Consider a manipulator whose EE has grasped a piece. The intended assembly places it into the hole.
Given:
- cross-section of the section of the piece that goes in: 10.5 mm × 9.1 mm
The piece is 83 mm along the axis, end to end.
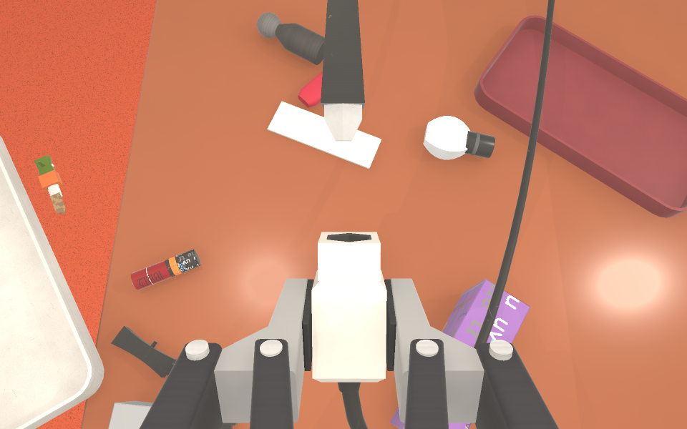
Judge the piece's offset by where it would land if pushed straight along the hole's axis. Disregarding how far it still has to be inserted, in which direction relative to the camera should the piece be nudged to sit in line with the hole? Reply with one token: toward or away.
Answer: away
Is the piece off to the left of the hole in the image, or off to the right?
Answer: It's off to the left.
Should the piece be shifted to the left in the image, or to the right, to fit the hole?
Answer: It should be shifted to the right.
